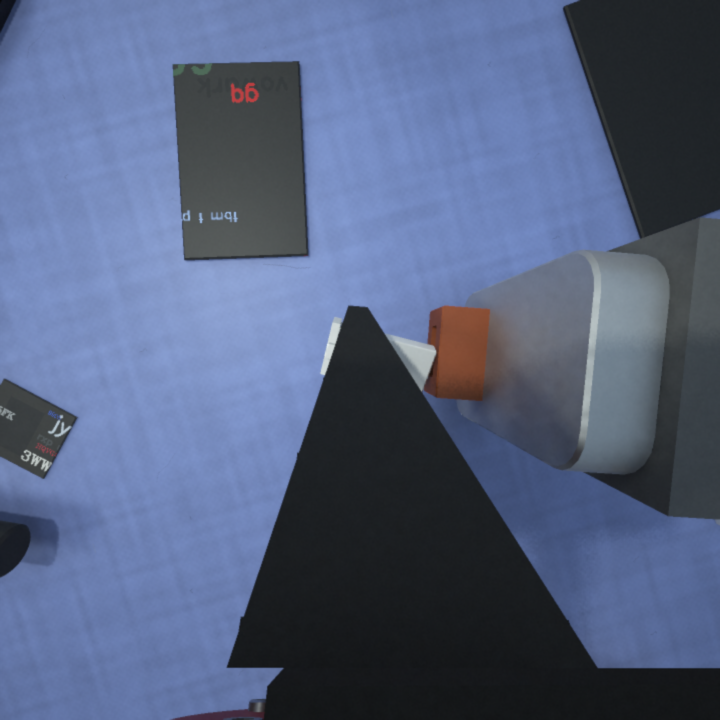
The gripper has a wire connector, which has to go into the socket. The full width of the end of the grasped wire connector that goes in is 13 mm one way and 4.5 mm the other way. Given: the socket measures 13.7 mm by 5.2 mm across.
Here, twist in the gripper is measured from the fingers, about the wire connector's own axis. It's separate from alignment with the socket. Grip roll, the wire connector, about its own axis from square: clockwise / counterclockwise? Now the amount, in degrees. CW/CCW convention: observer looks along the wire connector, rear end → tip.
29° counterclockwise
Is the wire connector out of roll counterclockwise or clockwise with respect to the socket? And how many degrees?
21° clockwise
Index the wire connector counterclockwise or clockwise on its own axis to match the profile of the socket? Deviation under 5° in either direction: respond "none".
counterclockwise
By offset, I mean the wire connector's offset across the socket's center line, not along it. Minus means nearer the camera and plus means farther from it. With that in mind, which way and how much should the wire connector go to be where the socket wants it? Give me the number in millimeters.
+2.2 mm
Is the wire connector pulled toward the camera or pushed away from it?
pulled
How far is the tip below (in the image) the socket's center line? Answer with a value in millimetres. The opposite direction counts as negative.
+5.3
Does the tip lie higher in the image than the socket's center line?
no
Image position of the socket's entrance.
(432, 351)
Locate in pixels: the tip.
(427, 371)
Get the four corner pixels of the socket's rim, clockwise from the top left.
(432, 326), (436, 325), (432, 377), (428, 376)
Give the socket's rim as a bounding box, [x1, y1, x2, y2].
[428, 325, 436, 377]
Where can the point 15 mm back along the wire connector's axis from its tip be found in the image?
(372, 357)
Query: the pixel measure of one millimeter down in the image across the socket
3.7
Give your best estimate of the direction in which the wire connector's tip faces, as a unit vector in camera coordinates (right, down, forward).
[0.97, 0.25, 0.04]
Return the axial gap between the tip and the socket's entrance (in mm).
1.3
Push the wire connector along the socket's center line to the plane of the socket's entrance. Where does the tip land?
(432, 371)
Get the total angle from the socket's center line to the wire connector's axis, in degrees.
10
